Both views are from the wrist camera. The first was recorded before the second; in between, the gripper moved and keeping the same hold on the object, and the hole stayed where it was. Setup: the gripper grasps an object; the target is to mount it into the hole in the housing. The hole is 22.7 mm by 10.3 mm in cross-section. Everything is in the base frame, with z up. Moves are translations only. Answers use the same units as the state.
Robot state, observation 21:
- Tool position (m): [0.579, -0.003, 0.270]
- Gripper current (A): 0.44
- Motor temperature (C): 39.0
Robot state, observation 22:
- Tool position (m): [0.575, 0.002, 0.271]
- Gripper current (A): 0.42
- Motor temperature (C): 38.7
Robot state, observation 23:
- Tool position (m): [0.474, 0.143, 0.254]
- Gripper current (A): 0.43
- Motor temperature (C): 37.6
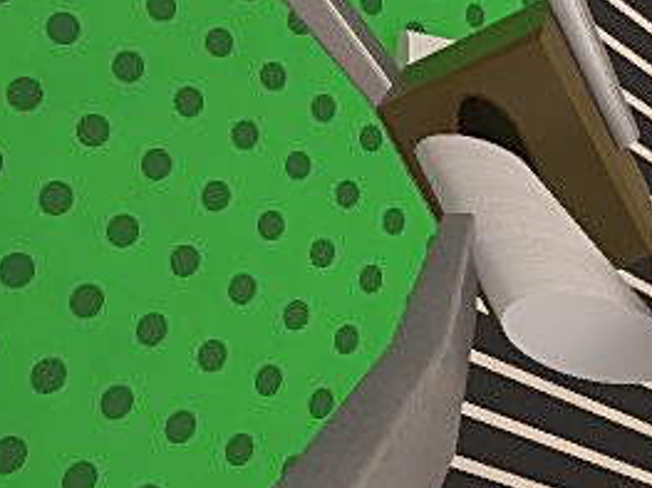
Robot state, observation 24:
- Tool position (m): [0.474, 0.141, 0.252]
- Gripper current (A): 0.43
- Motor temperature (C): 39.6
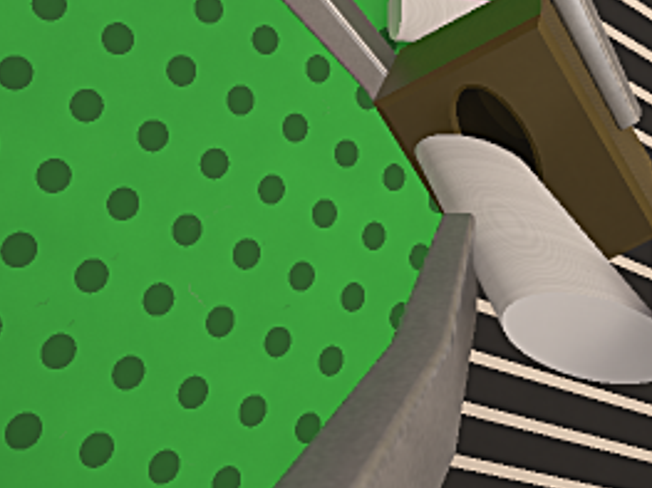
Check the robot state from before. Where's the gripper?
[0.474, 0.141, 0.252]
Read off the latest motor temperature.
39.6 C
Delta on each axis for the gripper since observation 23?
[0.000, -0.002, -0.002]
